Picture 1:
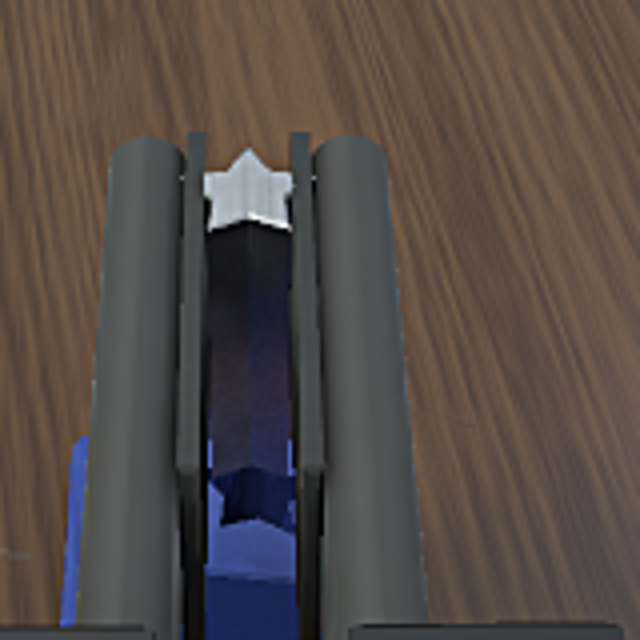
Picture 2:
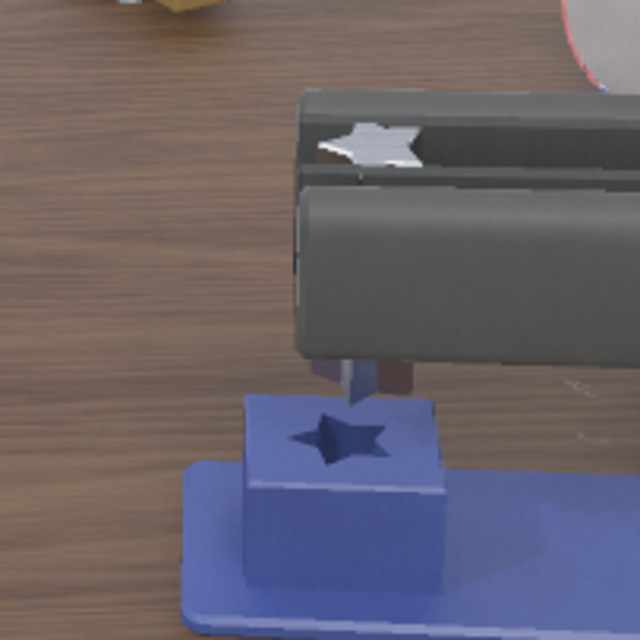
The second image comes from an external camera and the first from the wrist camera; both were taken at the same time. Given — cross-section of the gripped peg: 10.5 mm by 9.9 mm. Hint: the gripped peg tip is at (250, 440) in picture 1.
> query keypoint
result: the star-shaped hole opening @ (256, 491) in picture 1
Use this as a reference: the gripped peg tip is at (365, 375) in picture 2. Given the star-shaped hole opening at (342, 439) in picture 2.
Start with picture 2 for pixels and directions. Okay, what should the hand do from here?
Tilt the gripped peg's top 11.6 deg further from the camera, pivoting on its lower end. Shift the gripped peg 2 mm to the left and 2 mm further from the camera. Then push it straight in.
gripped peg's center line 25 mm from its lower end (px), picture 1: (248, 227)
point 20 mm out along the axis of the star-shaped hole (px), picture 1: (303, 340)
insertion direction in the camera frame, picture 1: [-0.19, 0.71, 0.68]
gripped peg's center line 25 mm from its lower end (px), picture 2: (374, 177)
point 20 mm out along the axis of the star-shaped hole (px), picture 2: (348, 266)
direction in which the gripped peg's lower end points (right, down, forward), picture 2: [0.10, 0.83, 0.55]
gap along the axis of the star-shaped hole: 9 mm
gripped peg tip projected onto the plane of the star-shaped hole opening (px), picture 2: (362, 451)
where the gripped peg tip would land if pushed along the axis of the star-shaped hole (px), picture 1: (231, 504)
